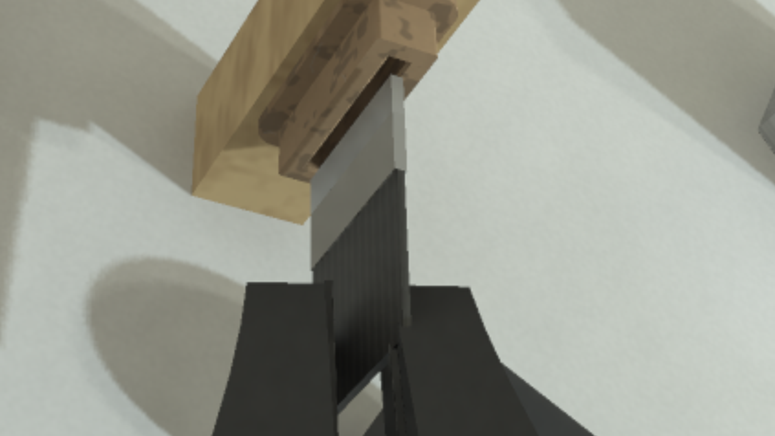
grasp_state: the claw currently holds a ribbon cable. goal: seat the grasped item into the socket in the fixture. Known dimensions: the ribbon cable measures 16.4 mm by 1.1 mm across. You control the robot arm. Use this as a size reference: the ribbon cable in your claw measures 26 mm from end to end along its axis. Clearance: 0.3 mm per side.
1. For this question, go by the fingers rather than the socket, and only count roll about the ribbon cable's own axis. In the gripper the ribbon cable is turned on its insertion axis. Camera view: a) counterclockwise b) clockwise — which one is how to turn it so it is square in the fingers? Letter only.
a

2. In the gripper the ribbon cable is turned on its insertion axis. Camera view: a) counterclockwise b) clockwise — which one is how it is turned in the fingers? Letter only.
b

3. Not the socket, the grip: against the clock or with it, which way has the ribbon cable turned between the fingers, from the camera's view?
with
